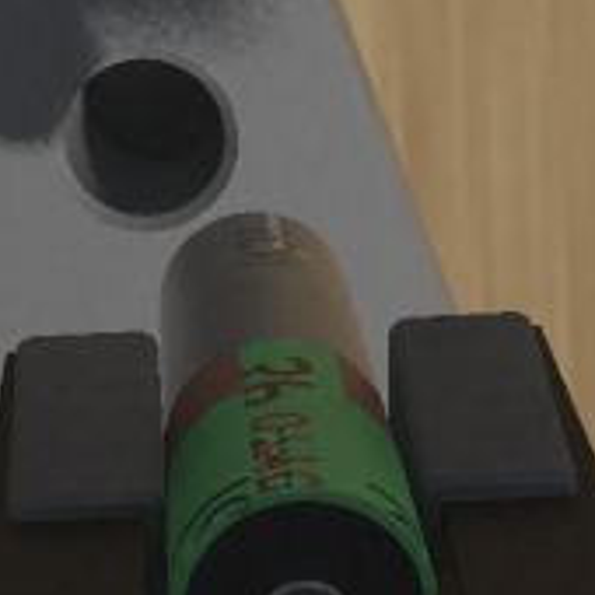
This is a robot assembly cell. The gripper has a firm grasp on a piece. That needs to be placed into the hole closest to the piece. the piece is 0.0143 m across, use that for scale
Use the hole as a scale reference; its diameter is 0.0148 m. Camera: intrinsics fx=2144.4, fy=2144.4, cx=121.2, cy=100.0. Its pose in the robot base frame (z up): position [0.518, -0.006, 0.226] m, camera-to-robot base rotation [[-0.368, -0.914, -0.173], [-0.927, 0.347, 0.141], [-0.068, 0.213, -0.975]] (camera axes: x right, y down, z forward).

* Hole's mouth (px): [143, 140]
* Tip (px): [254, 301]
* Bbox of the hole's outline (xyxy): [62, 61, 225, 219]
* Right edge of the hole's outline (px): [225, 142]
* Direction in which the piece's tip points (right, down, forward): [0.01, -0.24, 0.97]
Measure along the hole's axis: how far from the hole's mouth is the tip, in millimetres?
Unclear from nearly end-on: about 28 to 48 mm. A side view would settle it.
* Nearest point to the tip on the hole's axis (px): [117, 243]
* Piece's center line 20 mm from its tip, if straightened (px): [251, 392]
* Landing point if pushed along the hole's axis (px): [257, 188]
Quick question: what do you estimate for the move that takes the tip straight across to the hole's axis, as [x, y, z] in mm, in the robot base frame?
[7.8, 8.0, 0.0]
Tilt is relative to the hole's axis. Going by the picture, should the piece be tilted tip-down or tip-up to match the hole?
tip-down
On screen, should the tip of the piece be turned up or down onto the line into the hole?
down
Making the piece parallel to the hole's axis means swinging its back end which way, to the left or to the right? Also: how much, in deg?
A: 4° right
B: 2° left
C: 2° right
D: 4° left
D
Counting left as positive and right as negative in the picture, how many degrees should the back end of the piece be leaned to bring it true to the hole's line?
4°
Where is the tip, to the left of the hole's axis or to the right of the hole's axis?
Right
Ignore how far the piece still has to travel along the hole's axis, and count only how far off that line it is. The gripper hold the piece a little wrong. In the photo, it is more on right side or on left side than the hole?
Right side
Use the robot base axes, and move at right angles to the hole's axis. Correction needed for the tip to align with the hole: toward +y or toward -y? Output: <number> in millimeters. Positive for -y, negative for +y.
-8
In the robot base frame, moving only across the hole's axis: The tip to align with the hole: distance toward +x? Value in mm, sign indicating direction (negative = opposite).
8
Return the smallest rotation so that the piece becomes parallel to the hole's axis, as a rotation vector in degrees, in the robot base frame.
[-3, 3, 0]
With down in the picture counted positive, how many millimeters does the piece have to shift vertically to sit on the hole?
-4 mm
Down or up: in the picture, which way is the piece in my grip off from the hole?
down
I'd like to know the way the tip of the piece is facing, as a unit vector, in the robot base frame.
[0.05, 0.05, -1.00]
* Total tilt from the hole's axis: 4°
